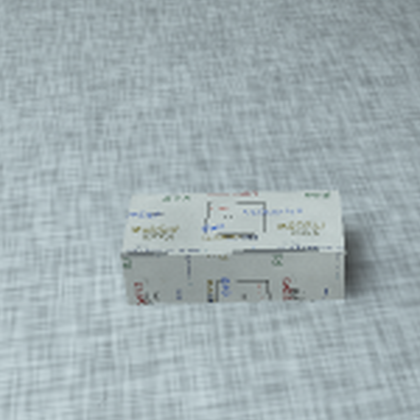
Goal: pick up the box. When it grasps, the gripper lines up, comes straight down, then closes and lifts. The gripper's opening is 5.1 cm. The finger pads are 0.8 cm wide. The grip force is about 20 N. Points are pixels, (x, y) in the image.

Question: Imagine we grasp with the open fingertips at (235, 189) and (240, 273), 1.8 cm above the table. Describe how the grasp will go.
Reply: It's held firmly, and lifts cleanly.
